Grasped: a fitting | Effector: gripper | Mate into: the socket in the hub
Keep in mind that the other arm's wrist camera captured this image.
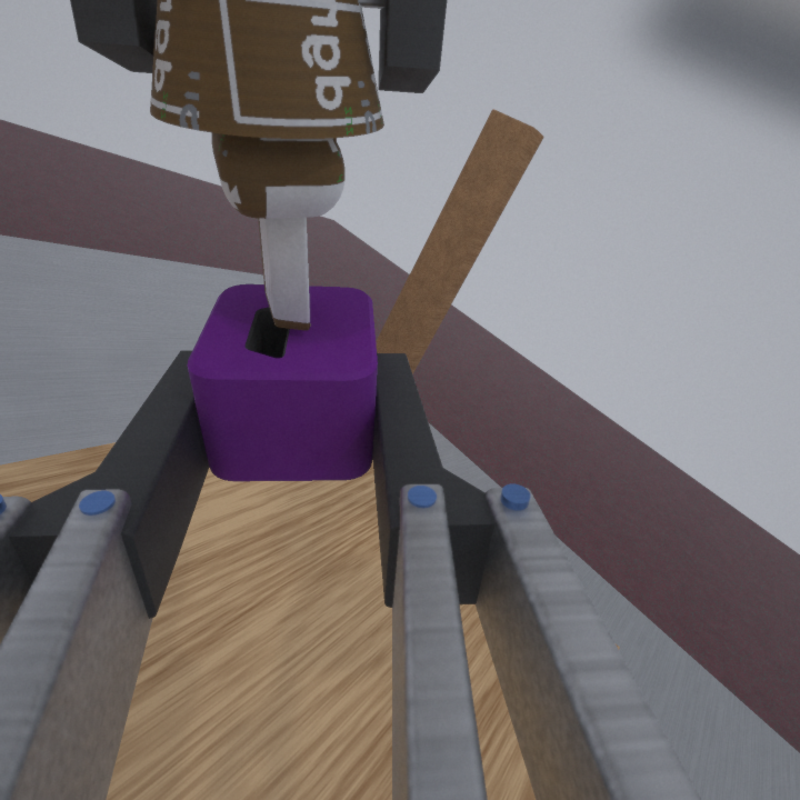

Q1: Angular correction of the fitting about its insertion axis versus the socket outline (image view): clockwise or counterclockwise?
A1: clockwise

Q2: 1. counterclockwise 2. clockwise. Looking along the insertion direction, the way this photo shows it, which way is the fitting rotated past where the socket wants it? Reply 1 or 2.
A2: 1

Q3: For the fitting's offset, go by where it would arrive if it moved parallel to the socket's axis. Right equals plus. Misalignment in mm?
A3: 3.6 mm

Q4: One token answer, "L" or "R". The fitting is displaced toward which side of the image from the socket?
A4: R

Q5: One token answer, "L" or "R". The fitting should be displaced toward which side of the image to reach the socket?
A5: L

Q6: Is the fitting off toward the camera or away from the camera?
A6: away from the camera
